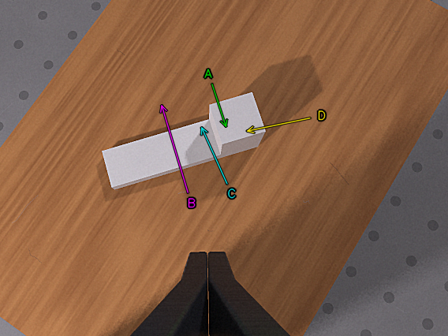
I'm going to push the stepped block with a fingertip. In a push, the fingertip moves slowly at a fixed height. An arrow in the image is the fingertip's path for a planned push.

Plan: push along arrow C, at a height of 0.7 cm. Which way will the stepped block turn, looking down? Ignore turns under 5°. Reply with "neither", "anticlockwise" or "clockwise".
anticlockwise
